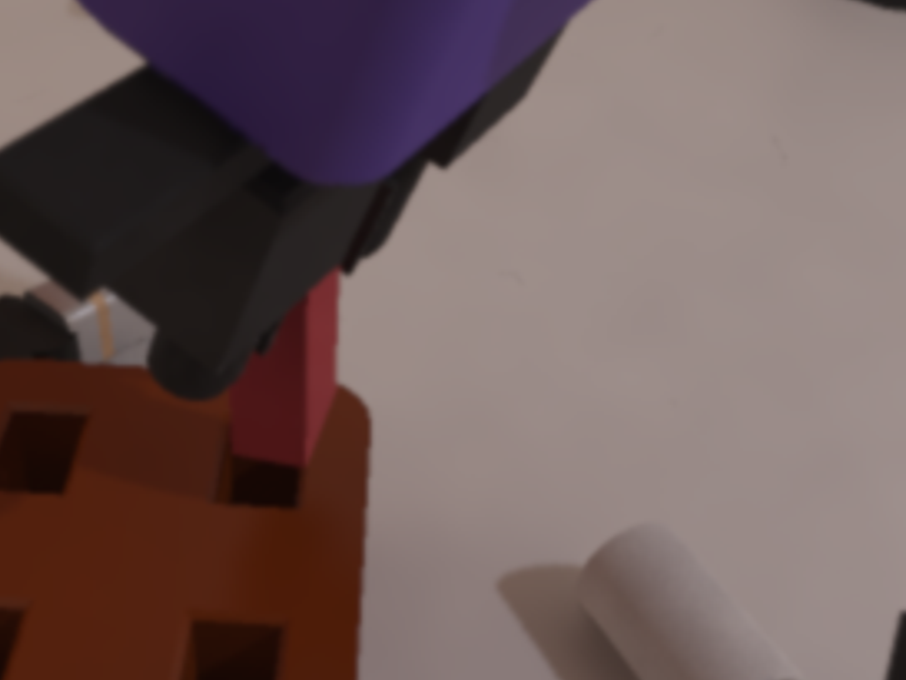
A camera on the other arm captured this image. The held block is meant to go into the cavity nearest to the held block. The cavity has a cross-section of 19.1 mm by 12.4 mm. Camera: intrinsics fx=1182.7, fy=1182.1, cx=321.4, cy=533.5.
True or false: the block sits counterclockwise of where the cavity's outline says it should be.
False.
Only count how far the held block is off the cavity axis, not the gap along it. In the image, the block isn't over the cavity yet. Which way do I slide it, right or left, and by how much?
Left, 3.7 mm
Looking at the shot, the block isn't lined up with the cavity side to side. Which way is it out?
Right
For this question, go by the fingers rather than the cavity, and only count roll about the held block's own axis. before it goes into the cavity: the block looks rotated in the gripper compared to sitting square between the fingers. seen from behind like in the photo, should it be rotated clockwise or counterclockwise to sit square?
clockwise
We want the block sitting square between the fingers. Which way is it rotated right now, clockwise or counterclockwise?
Right now it's rotated counterclockwise, by 17°.
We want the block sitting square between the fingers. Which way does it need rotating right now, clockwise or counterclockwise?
It needs rotating clockwise, by 17°.
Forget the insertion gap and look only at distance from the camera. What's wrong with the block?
Too close to the camera.
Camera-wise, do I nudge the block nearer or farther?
farther
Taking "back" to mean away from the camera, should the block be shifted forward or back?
back
